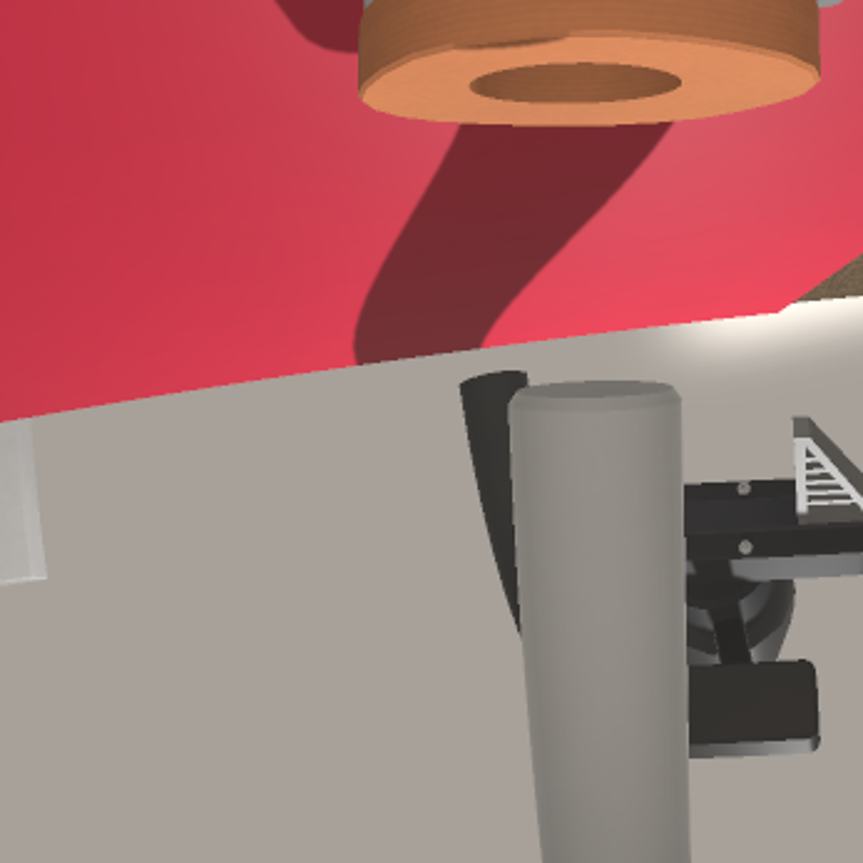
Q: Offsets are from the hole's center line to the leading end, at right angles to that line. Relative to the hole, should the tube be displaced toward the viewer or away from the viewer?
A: Away from the viewer

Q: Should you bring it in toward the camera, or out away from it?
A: Out away from it

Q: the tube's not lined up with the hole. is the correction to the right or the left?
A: to the left

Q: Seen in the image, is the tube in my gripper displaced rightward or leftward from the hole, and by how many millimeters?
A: Rightward, 1.3 mm
